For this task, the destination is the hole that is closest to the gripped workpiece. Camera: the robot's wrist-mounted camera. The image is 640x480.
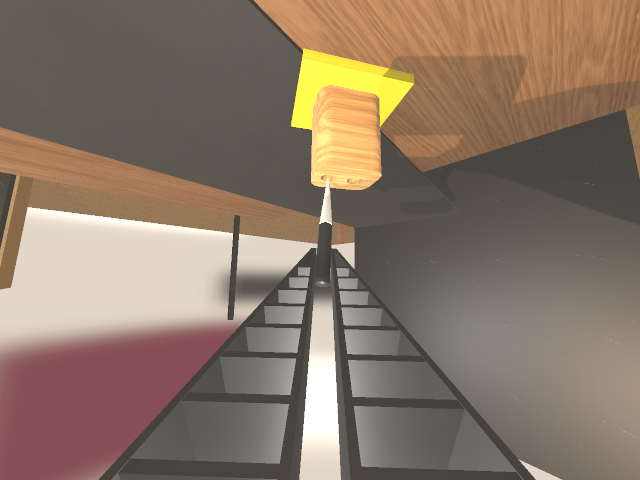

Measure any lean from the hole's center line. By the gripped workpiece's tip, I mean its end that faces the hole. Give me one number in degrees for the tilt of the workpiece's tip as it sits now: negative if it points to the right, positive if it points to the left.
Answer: -2°
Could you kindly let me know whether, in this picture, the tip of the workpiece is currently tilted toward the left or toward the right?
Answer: The tip is tilted toward the right.
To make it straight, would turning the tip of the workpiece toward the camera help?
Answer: Yes
